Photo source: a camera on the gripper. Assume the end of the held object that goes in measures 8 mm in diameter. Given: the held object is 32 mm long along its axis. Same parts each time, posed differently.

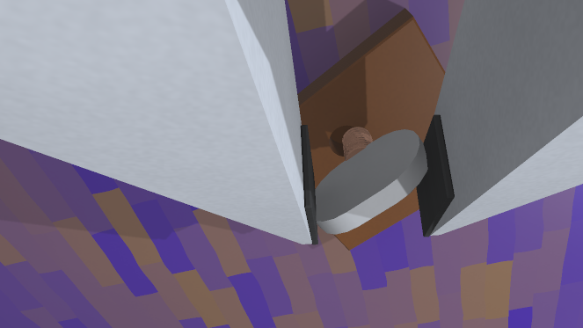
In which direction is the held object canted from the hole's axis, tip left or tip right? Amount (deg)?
0°
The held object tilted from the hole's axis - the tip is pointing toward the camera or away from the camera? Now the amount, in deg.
0°
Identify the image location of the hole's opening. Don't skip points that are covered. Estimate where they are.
[345, 141]
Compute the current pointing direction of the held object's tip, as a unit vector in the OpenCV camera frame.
[-0.02, -0.62, 0.79]

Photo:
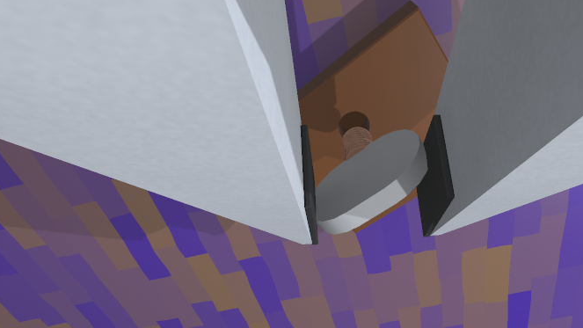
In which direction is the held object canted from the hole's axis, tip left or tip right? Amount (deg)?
0°
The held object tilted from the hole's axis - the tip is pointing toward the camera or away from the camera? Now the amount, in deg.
0°
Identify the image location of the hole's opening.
[354, 126]
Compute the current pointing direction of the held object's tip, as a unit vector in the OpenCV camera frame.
[-0.02, -0.62, 0.79]
